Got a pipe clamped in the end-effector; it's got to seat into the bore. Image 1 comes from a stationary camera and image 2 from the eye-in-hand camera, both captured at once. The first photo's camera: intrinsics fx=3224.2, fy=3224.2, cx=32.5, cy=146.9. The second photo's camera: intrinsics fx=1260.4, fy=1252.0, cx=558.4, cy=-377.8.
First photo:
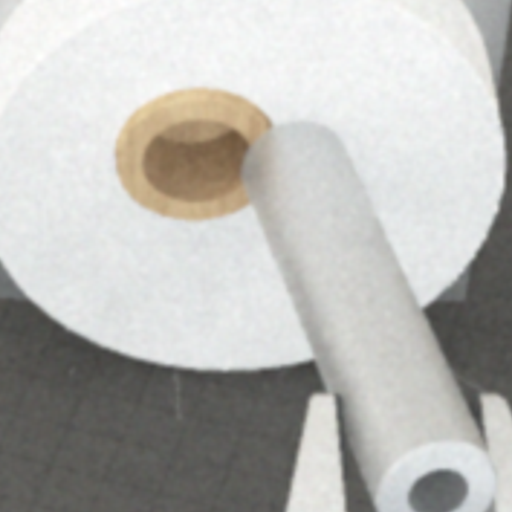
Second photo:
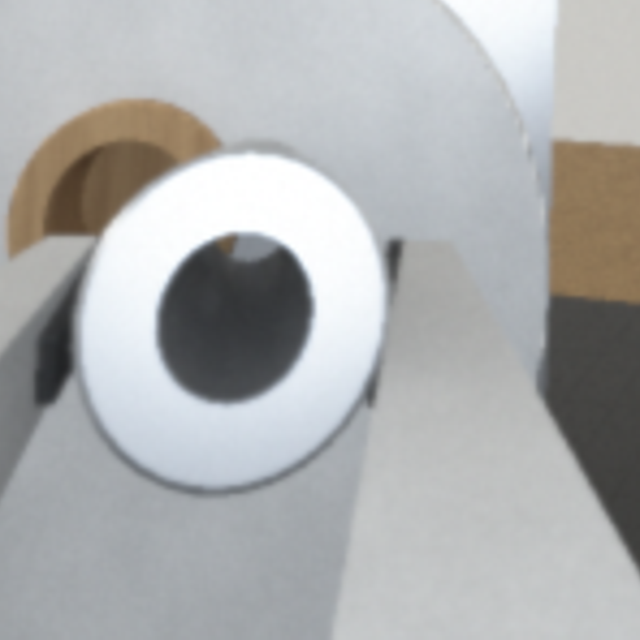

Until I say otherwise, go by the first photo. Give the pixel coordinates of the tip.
[294, 166]
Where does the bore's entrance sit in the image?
[197, 161]
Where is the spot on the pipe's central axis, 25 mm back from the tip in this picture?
[322, 231]
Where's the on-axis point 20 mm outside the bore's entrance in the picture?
[203, 223]
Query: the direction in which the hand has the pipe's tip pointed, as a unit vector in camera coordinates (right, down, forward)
[-0.17, -0.54, 0.83]
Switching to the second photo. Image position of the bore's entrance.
[121, 220]
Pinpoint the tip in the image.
[251, 219]
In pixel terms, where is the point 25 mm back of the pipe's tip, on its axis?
[249, 230]
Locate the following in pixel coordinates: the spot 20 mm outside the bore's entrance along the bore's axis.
[82, 251]
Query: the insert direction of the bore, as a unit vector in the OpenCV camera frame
[-0.06, 0.24, 0.97]
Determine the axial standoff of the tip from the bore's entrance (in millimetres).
2.6
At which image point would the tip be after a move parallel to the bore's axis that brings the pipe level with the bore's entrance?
[254, 215]
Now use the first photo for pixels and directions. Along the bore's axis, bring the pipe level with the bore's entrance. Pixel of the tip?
[293, 158]
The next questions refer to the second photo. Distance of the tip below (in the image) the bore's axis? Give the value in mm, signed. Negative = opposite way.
-0.5
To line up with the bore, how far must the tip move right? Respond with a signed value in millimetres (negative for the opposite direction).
-20.8
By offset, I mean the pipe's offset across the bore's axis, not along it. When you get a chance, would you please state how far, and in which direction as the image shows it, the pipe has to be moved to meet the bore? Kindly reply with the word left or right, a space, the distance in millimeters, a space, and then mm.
left 20.8 mm
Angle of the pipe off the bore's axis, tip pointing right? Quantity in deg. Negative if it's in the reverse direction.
-9
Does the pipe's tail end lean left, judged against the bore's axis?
No
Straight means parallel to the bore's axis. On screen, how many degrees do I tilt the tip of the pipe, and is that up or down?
8°, up
